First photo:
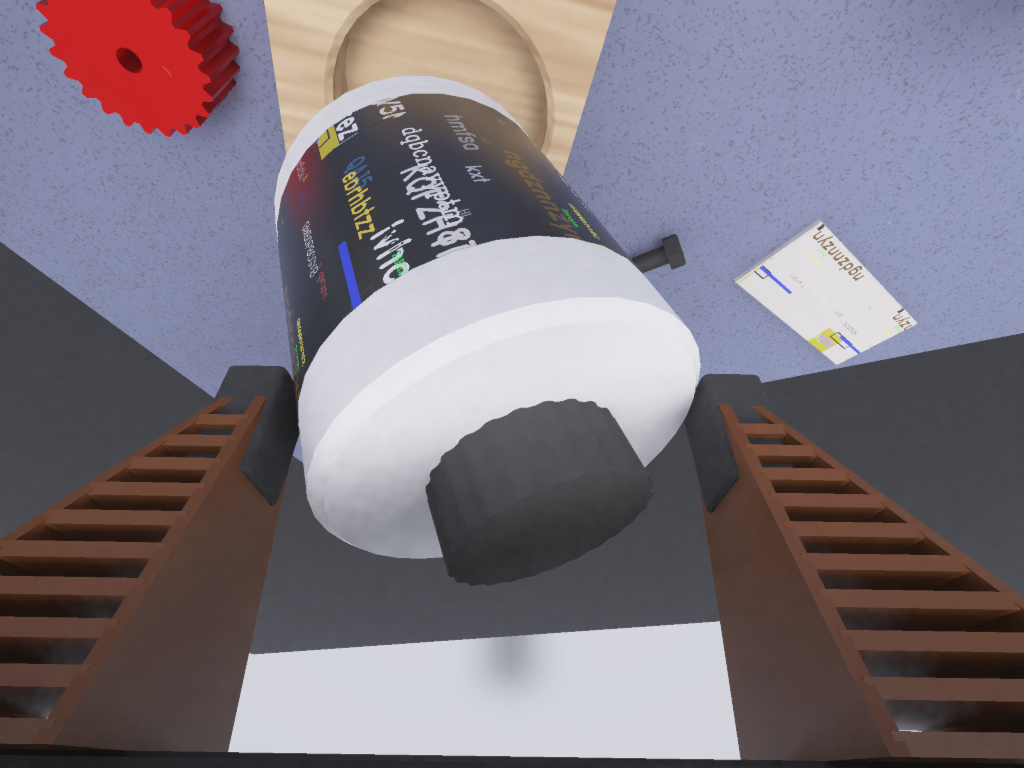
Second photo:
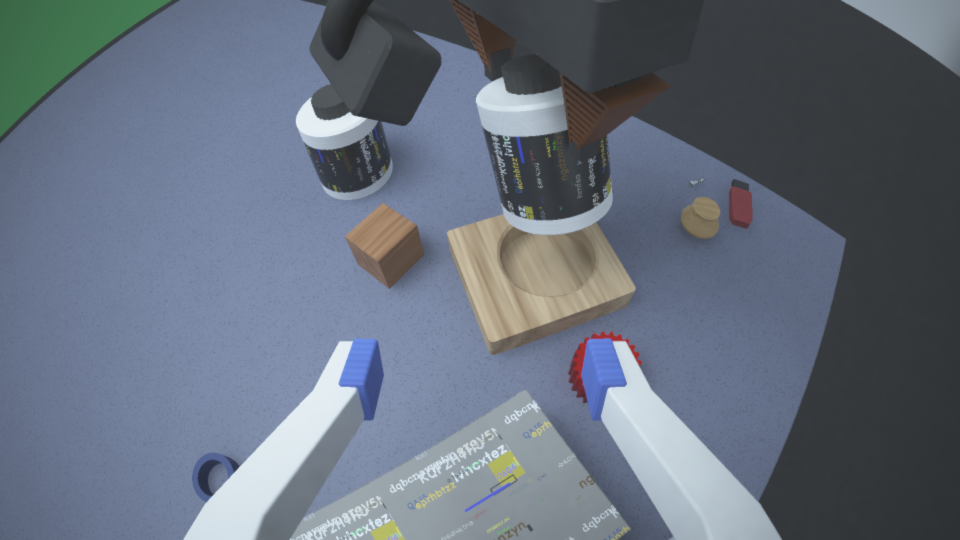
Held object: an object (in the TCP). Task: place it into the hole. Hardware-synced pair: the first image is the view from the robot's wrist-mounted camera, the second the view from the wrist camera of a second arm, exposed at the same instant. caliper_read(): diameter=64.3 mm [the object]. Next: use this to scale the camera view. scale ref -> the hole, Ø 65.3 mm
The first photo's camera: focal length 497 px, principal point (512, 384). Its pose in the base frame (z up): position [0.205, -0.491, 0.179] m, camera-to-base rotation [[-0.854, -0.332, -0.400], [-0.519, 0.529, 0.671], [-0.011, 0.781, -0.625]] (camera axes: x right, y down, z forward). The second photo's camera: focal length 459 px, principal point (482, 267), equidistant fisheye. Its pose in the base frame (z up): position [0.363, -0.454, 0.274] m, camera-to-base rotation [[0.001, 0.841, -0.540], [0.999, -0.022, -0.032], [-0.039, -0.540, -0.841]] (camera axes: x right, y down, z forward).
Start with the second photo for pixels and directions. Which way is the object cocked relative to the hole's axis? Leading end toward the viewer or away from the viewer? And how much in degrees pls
toward, 15°
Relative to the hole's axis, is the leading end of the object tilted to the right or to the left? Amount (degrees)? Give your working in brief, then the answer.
Leading end at (557, 204)
50 mm back along its center line: (544, 125)
If it were straight, that would be at (566, 139)
The difference has a component of 23.5 px to the left
At about 1.94 px/mm, that's 23.5 / 1.94 = 12.1 mm
Its tail end leans asin(12.1 / 50) = 14° that way, so its leading end points to the right
=> right, 14°
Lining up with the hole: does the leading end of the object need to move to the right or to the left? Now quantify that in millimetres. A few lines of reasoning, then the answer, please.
Leading end at (557, 204), hole at (548, 252)
Gap along the axis ≈ 49.2 mm
Pushed straight in, it lands at (551, 252)
Its miss has a component of 2.7 px to the right
Scale that way ≈ 1.49 px/mm
Offset = 2.7 / 1.49 = 1.8 mm
=> left, 1.8 mm
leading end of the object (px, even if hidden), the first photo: (417, 218)
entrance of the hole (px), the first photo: (441, 121)
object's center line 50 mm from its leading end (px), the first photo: (479, 360)
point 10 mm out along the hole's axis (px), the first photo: (438, 137)
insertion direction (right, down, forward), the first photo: [0.01, -0.78, 0.62]
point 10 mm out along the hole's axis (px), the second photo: (549, 243)
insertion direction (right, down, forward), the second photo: [0.04, 0.54, 0.84]
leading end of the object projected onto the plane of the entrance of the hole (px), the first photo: (438, 126)
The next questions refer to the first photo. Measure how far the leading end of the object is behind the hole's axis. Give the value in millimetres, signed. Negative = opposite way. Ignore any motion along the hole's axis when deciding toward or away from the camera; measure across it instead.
1.8
